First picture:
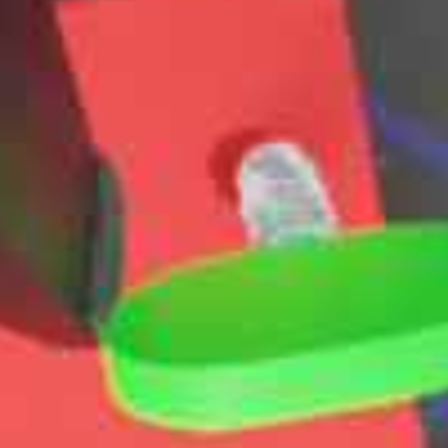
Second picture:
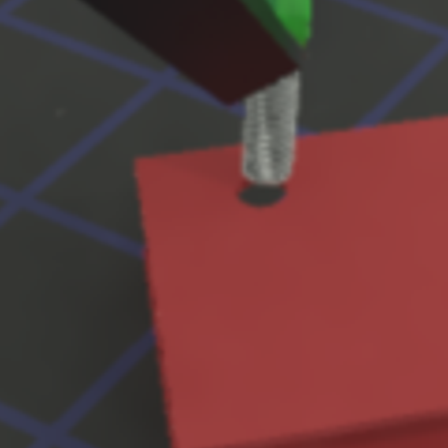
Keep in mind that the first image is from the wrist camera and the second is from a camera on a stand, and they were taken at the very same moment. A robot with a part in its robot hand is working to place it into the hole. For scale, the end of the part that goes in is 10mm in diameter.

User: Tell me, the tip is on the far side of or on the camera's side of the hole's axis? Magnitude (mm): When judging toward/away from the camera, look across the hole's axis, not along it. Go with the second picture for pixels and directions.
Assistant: 3.8 mm to the far side

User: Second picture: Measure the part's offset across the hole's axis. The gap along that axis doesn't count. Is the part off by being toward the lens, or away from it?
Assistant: Away from the lens, 3.8 mm.

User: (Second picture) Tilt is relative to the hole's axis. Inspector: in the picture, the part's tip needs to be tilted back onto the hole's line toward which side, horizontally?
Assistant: Right

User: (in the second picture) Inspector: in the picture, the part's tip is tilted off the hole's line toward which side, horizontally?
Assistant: Left

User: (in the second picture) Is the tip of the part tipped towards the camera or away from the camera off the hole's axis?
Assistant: towards

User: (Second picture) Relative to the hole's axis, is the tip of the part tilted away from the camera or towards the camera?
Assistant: towards
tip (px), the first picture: [278, 179]
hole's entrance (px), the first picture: [248, 168]
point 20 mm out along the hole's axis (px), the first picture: [239, 203]
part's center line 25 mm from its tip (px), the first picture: [296, 244]
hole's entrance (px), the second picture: [261, 191]
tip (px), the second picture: [267, 171]
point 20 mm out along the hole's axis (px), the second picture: [257, 111]
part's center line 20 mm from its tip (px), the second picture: [272, 85]
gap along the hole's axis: 1.8 mm
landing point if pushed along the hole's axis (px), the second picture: [267, 178]
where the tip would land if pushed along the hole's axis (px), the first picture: [278, 176]

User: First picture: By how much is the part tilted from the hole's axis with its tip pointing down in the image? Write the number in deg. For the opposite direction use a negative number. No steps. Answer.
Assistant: -5
